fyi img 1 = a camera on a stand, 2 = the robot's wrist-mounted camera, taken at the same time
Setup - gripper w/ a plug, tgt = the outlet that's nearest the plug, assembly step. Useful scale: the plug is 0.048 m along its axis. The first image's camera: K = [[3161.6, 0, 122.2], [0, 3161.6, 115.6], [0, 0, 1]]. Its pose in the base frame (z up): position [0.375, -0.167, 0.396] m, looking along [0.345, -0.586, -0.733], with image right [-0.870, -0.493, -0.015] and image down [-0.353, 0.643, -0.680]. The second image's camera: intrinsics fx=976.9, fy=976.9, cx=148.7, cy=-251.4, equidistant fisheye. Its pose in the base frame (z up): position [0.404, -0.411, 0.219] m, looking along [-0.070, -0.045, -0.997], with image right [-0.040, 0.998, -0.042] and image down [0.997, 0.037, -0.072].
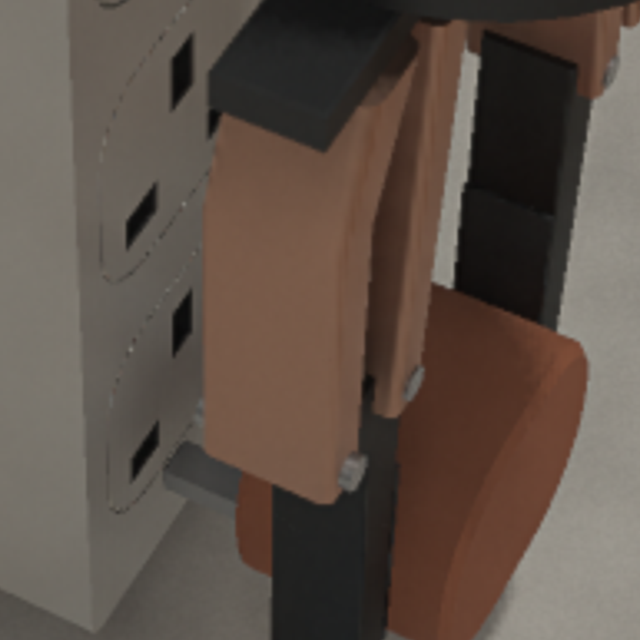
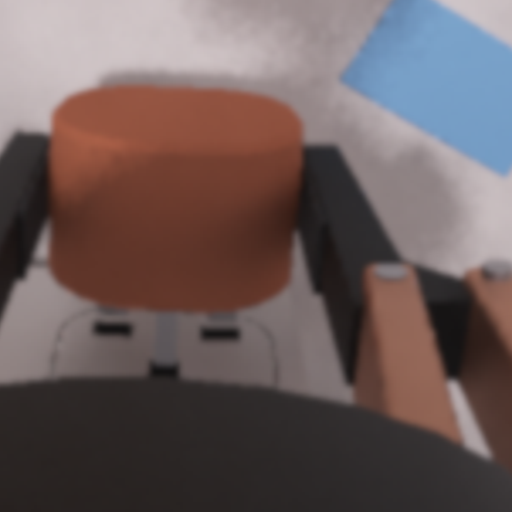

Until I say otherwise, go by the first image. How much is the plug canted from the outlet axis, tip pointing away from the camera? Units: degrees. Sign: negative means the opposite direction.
0
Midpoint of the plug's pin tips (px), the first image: (209, 367)
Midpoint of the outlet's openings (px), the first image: (182, 356)
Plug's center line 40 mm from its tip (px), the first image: (466, 478)
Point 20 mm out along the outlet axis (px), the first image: (308, 410)
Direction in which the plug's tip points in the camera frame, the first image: [-0.87, -0.35, 0.35]
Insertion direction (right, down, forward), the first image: [-0.87, -0.35, 0.35]
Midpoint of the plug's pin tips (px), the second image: (166, 337)
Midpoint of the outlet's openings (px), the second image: (165, 354)
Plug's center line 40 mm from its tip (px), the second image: (175, 153)
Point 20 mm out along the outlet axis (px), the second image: (169, 268)
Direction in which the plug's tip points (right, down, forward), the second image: [-0.04, 1.00, -0.07]
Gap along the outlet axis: 0.0044 m
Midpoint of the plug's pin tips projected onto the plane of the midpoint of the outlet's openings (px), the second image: (165, 355)
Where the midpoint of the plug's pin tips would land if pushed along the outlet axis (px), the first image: (182, 355)
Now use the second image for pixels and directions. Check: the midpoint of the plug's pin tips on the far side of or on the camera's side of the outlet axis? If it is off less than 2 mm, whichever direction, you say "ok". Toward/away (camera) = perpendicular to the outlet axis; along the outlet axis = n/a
ok
